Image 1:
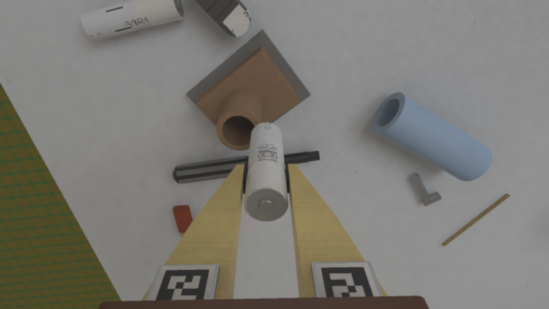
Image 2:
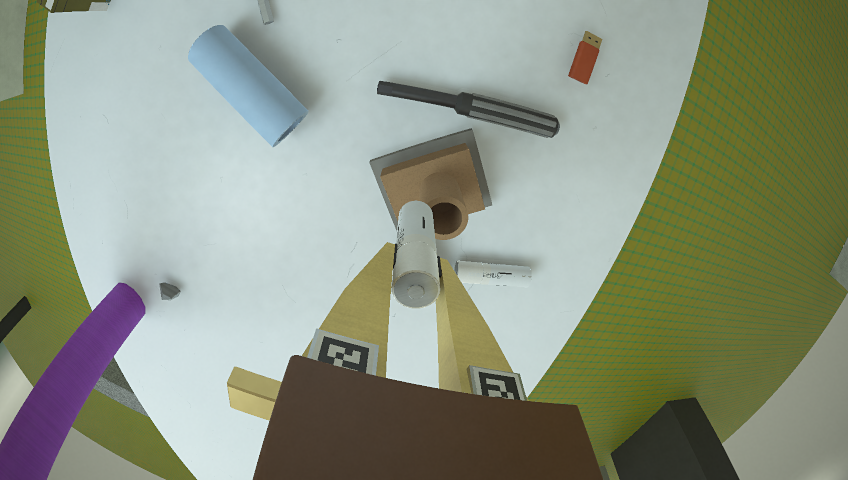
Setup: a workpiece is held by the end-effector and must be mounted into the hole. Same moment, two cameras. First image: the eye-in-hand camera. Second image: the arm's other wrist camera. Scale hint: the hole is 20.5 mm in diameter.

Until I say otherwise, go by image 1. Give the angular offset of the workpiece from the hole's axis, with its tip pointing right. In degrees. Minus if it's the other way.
0.0
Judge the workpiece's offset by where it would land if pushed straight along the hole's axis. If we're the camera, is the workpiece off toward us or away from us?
toward us
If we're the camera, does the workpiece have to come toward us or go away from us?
away from us
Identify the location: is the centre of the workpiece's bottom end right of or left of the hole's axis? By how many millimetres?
right, 16.9 mm
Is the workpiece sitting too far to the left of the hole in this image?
No
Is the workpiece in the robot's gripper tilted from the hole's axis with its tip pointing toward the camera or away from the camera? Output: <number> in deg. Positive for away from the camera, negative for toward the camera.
0.0
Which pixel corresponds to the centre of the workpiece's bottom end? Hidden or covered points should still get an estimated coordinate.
(266, 136)
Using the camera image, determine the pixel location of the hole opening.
(238, 131)
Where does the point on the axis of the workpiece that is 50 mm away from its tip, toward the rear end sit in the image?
(266, 184)
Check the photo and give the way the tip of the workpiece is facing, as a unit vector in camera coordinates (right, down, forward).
[-0.02, -0.49, 0.87]
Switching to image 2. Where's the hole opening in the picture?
(444, 218)
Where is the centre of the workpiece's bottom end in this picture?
(415, 216)
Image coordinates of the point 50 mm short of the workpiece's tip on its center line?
(415, 268)
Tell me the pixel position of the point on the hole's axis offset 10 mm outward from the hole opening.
(445, 226)
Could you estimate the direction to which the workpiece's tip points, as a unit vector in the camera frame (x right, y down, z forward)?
[-0.02, -0.49, 0.87]
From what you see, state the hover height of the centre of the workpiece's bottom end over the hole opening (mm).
7.8 mm
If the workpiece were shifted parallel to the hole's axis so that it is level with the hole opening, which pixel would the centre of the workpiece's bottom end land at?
(415, 210)
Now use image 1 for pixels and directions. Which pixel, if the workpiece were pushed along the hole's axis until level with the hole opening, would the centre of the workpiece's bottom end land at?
(266, 130)
